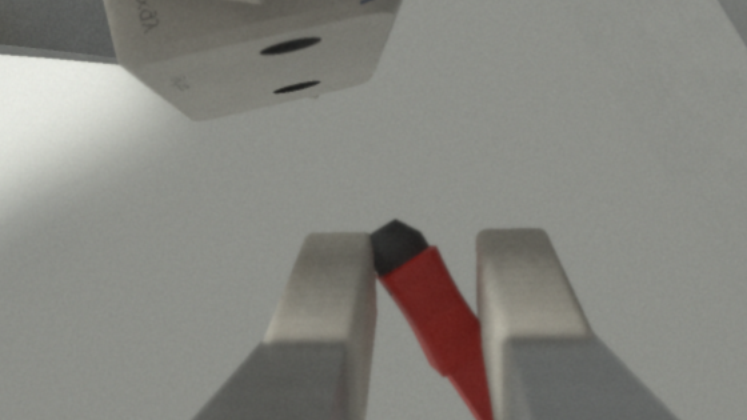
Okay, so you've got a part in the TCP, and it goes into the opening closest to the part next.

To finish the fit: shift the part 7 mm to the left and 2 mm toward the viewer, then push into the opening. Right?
Not yet. Swing the part's rear end 18° to the left, pivoting on its leading end. Then make that move, and guide it straight in.
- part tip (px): (382, 226)
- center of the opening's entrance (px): (290, 46)
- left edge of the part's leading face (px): (369, 234)
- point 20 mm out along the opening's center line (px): (324, 187)
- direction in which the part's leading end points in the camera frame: [-0.52, -0.85, 0.01]
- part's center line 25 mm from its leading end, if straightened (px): (424, 402)
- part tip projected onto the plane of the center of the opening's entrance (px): (337, 37)
